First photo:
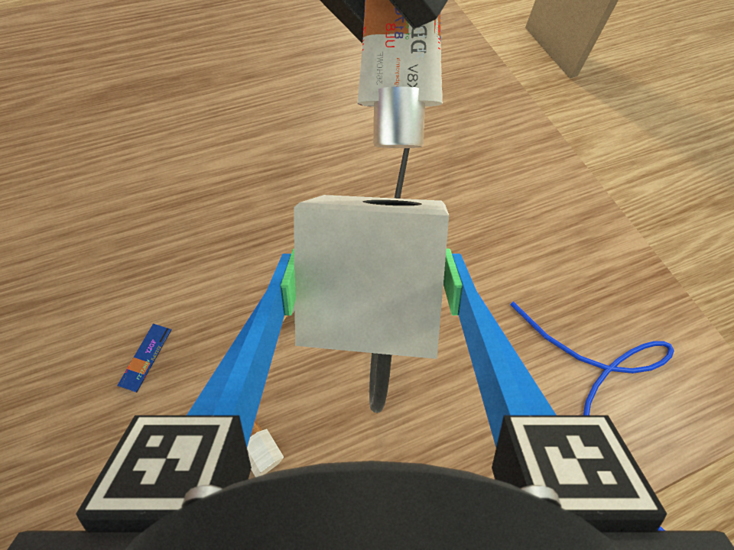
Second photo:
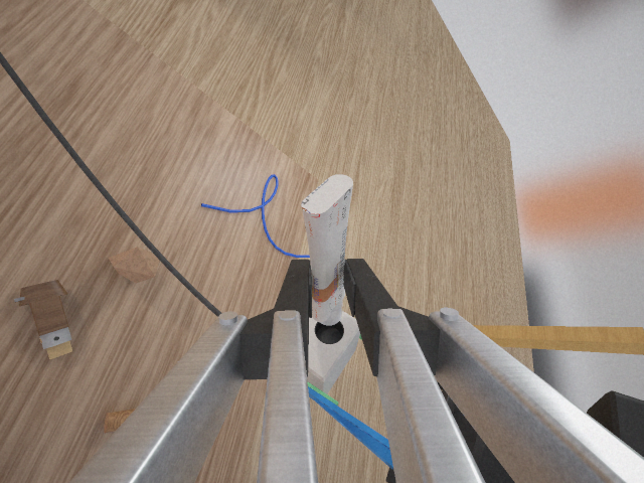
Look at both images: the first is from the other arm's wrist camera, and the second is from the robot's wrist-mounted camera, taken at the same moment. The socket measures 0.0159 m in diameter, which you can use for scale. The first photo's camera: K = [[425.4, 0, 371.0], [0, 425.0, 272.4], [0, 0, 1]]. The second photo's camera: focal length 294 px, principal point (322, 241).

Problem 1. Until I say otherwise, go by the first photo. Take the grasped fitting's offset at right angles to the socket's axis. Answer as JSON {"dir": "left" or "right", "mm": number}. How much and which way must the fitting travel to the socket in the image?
{"dir": "left", "mm": 0.9}
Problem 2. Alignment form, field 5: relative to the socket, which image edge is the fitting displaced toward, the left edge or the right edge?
Right edge
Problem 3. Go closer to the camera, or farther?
Closer.
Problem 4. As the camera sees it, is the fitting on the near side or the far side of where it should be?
the far side
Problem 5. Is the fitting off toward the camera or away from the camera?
away from the camera
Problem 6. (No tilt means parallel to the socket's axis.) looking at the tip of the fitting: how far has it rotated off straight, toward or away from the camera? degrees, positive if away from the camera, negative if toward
-2°
